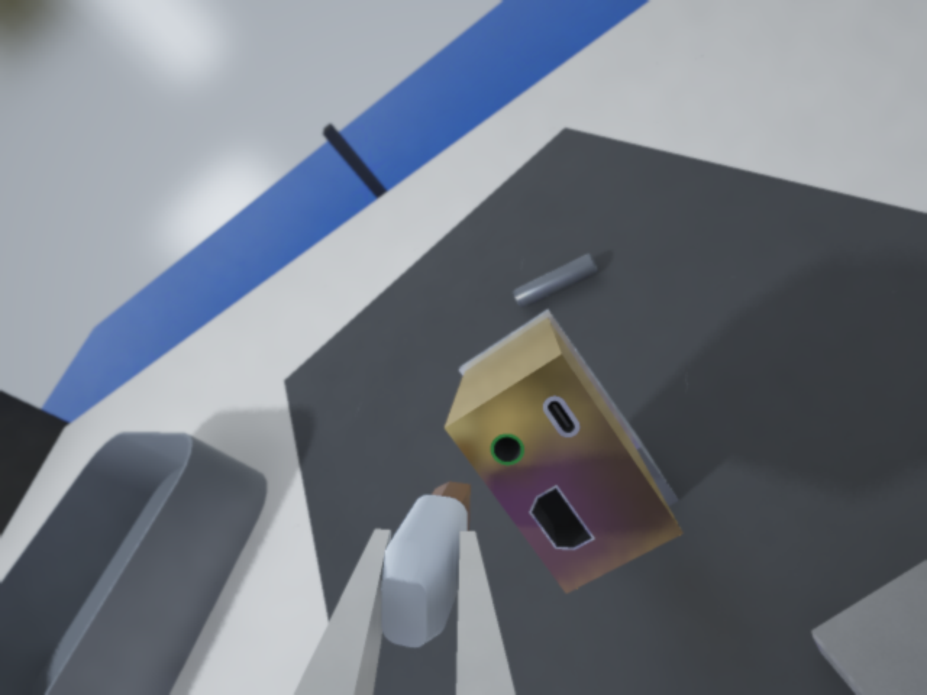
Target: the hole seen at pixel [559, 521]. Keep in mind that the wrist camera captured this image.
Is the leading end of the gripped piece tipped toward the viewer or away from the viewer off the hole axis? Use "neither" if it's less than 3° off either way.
neither

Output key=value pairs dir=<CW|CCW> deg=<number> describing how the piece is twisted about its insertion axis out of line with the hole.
dir=CW deg=36

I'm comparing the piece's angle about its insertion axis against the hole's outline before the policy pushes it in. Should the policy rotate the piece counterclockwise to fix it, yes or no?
Yes.
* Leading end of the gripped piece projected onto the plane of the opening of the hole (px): (455, 497)
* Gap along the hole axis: 0.0070 m
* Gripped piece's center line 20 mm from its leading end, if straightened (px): (440, 567)

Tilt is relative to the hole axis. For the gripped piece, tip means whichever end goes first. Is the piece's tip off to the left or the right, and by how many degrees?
The right, 8°
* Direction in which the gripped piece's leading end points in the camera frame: [0.23, -0.21, 0.95]
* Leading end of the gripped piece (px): (452, 512)

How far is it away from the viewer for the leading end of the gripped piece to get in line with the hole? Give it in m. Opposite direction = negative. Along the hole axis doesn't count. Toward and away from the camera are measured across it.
0.0050

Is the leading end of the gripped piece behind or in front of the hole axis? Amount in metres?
0.0050 m in front
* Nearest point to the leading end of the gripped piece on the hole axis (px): (561, 538)
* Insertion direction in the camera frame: [0.10, -0.22, 0.97]
